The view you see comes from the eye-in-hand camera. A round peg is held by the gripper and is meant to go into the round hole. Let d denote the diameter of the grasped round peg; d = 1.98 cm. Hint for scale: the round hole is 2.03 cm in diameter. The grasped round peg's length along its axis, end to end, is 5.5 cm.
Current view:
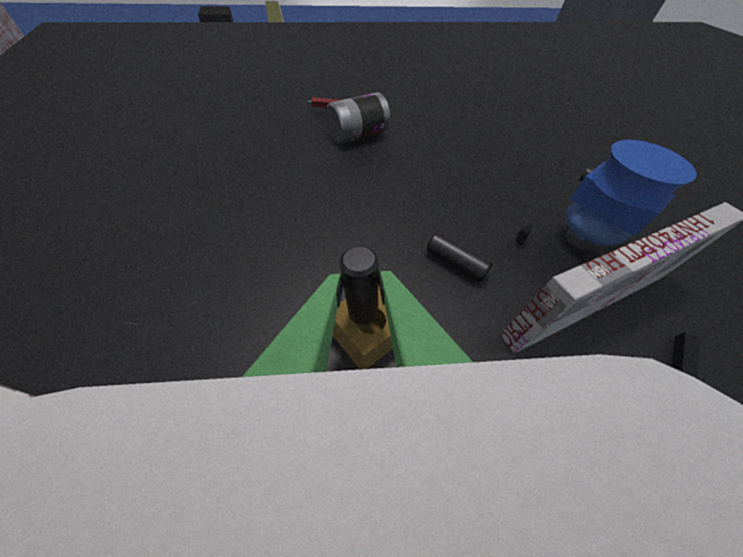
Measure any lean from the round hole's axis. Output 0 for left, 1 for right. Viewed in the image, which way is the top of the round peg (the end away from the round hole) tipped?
0
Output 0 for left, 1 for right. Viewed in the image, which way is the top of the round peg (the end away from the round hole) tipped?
0
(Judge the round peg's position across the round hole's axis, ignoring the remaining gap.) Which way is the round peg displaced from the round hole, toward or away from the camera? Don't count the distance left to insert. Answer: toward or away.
away
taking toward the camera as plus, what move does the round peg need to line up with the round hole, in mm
+3 mm
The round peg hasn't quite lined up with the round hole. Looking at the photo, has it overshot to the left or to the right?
It has overshot to the left.
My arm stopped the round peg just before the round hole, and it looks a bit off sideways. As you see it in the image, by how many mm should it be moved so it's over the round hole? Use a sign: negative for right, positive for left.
-5 mm
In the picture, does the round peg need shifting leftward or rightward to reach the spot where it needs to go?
It needs shifting rightward.
